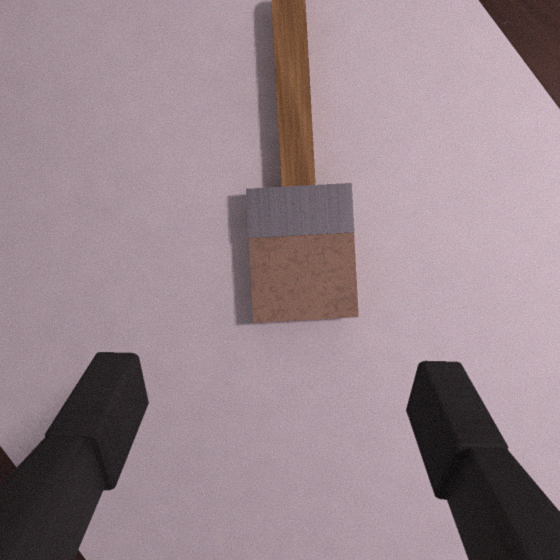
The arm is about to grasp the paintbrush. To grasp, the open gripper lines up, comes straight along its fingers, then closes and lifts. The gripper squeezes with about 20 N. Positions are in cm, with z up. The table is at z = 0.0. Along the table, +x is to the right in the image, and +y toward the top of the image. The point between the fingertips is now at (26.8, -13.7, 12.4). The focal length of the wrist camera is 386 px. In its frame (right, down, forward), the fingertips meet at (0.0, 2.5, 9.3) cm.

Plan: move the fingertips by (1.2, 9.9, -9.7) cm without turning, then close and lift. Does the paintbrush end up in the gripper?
No.

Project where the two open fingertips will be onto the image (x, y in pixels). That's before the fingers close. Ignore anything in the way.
(237, 126) and (368, 129)

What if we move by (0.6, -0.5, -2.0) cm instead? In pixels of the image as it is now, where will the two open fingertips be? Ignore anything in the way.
(190, 377) and (409, 383)

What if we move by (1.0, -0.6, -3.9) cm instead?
(213, 367) and (400, 373)

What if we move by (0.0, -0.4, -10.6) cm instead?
(217, 332) and (341, 336)

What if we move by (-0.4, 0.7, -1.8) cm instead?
(152, 339) and (375, 345)

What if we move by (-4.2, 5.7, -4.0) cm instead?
(63, 184) and (249, 188)

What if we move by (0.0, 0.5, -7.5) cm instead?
(205, 322) and (352, 326)

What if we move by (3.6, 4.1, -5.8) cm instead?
(289, 235) and (453, 239)
